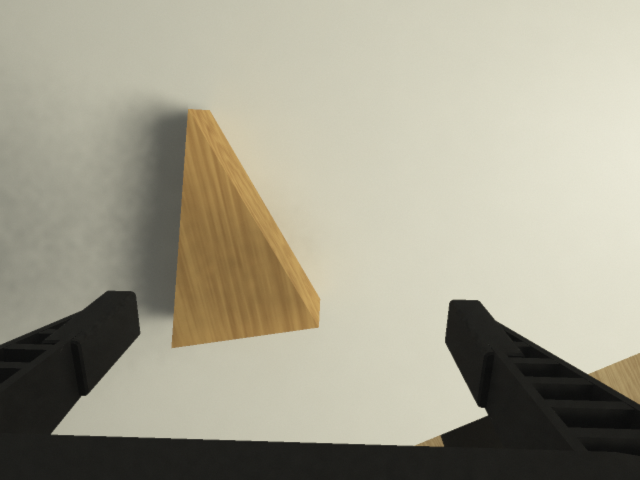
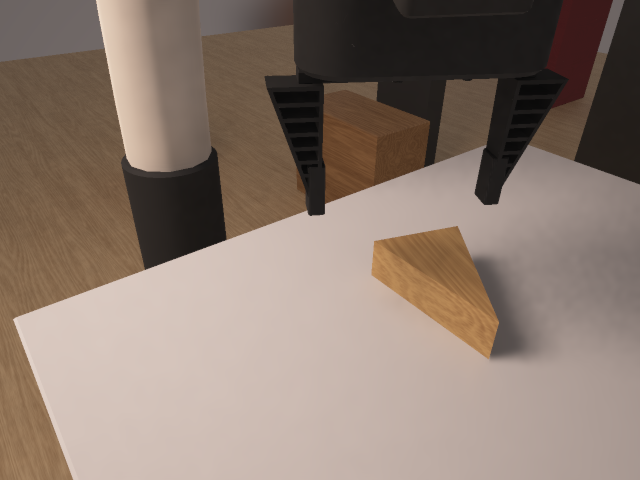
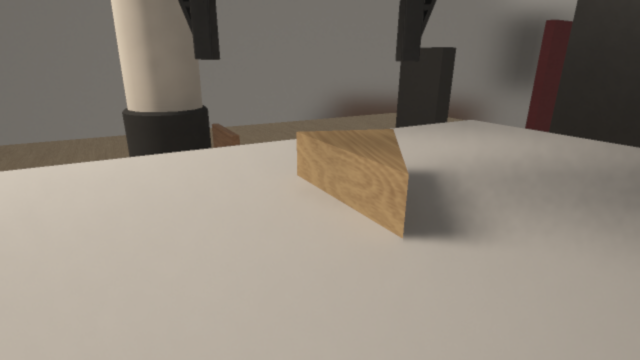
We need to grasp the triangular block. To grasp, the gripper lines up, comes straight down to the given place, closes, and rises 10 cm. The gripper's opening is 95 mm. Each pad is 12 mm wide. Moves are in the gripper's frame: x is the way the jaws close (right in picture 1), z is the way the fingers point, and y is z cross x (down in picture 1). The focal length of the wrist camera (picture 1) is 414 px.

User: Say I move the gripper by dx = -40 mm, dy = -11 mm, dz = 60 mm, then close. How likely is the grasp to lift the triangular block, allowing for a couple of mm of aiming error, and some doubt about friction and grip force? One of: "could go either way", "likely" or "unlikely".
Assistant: likely

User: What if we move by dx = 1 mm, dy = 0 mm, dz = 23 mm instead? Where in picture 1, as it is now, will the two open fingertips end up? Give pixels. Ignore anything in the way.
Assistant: (170, 285) and (432, 291)
